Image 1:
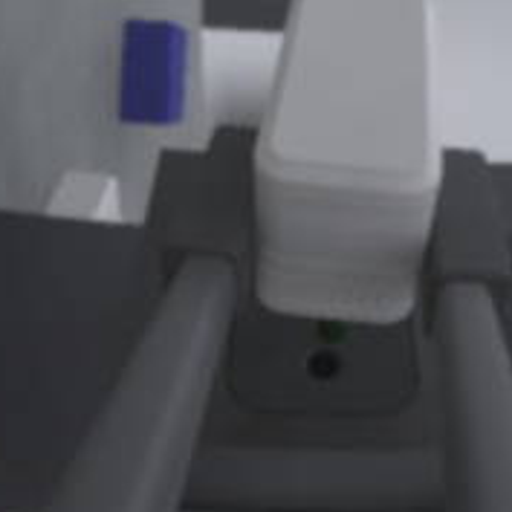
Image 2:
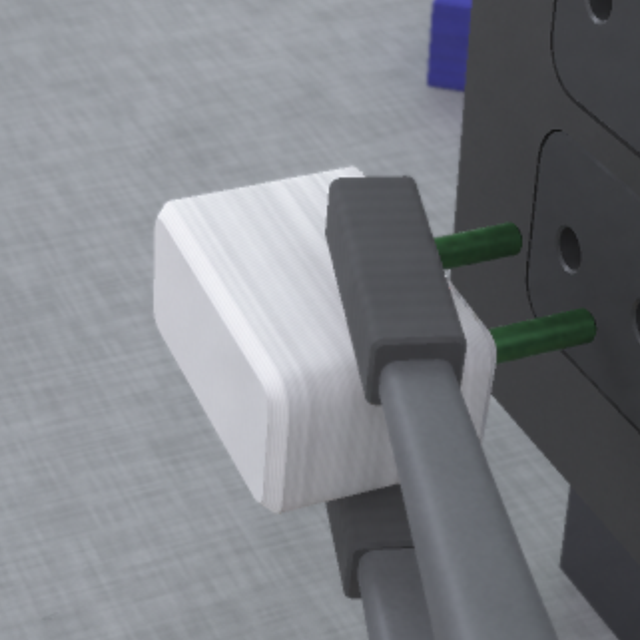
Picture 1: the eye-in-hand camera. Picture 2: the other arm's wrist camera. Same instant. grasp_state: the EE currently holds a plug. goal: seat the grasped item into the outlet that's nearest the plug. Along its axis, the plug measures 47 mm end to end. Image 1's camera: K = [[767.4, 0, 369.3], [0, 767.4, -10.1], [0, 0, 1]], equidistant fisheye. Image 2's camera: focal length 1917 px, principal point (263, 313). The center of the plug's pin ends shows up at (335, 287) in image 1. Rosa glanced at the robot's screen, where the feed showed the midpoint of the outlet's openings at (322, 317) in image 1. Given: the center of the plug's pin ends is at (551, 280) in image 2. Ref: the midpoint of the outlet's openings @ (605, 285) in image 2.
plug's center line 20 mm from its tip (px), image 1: (343, 207)
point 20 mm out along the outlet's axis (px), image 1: (328, 244)
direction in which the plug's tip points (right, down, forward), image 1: [-0.09, 0.85, 0.52]
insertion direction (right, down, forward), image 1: [-0.09, 0.85, 0.52]
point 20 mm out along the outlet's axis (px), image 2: (465, 316)
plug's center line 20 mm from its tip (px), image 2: (409, 311)
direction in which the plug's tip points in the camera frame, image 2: [0.92, -0.20, 0.33]
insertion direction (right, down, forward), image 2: [0.92, -0.20, 0.33]
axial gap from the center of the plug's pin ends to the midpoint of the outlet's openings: 7.3 mm
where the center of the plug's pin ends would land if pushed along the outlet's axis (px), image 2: (602, 269)
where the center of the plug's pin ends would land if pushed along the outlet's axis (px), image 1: (332, 311)

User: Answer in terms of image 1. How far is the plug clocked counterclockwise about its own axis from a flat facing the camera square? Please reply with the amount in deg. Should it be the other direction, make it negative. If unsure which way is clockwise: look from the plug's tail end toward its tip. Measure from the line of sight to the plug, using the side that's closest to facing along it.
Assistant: 0.0

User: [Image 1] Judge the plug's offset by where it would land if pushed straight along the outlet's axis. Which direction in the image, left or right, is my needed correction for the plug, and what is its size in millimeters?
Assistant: Left, 1.7 mm

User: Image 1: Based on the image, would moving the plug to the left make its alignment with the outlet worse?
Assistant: No

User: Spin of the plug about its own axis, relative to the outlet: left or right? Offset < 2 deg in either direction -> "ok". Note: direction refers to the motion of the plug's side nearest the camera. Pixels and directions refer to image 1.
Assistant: left

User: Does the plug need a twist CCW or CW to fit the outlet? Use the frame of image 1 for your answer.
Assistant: It needs a 5.5° twist CCW.

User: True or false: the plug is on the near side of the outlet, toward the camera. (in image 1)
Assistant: False

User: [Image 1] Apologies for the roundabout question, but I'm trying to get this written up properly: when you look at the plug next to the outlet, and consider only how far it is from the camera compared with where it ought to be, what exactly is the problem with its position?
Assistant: It's too far from the camera
